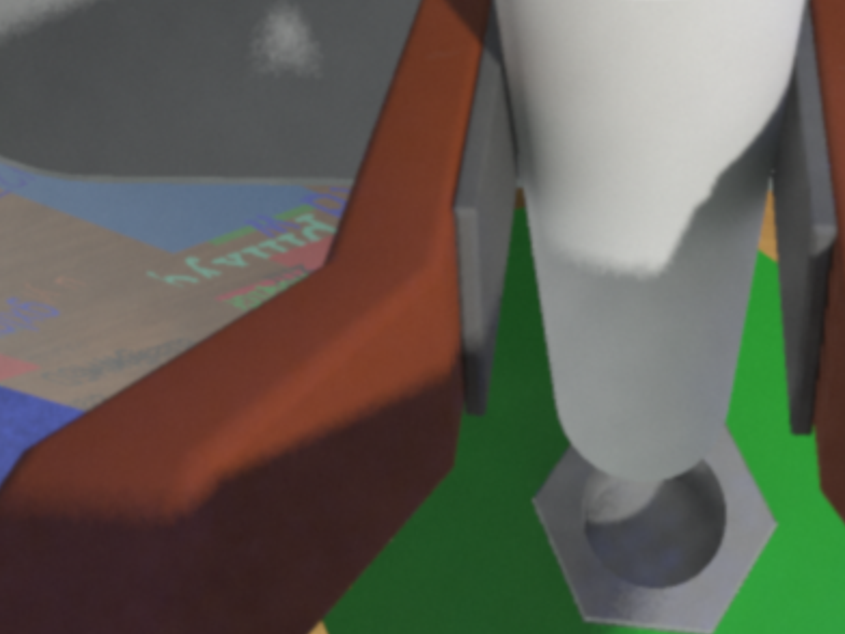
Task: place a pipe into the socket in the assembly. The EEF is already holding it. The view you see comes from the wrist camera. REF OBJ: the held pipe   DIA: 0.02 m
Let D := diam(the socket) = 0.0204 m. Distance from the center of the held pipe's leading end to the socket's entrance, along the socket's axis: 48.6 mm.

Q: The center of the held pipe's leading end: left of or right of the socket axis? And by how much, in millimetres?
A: left, 2.4 mm
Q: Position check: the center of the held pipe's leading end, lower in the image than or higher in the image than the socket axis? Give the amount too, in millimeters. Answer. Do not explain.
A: higher, 2.7 mm
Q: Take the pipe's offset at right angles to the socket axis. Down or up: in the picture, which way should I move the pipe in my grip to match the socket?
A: down
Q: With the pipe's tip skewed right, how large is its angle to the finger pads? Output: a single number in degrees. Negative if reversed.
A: 0
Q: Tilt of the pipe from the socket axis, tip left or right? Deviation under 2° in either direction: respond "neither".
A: neither
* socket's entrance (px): (653, 510)
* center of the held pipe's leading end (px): (641, 391)
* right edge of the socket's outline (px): (726, 509)
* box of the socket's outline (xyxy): [581, 436, 726, 588]
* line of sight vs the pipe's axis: 16°
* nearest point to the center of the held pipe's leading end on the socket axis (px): (663, 415)
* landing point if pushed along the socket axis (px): (635, 490)
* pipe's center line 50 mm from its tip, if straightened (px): (651, 228)
